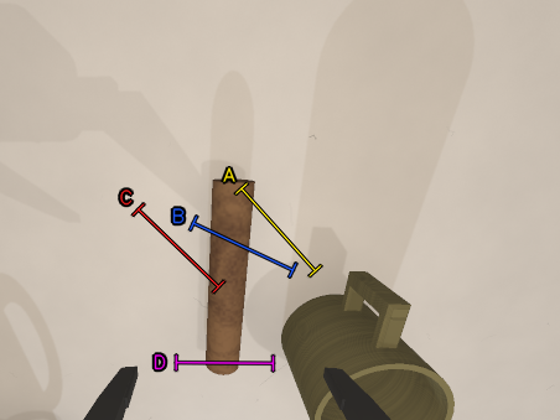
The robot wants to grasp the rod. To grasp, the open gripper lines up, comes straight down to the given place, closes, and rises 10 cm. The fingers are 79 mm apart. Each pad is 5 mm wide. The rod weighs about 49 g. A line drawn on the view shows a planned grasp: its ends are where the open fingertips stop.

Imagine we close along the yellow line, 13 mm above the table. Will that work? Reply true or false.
false
